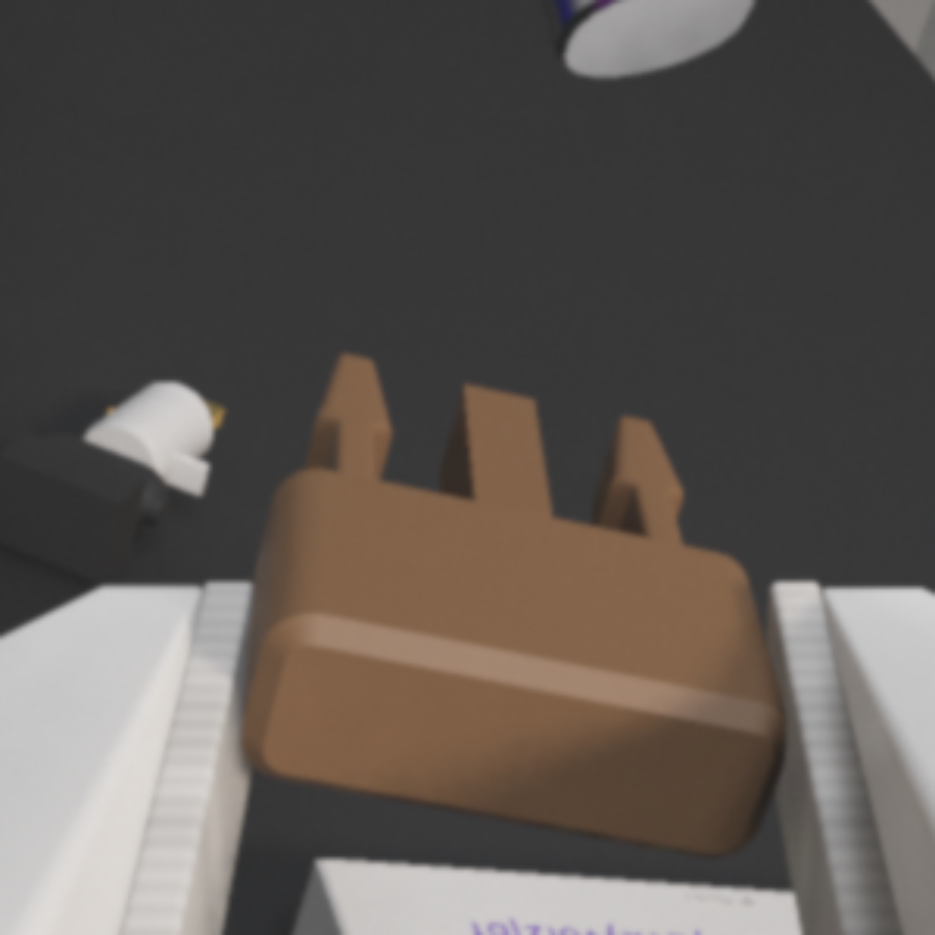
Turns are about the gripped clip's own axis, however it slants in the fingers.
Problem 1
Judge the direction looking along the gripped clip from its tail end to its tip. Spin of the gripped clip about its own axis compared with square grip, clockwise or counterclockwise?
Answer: Clockwise
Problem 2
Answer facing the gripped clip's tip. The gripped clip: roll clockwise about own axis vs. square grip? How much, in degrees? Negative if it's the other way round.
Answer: -15
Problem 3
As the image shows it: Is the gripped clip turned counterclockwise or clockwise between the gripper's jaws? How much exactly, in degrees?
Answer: Clockwise, 15°
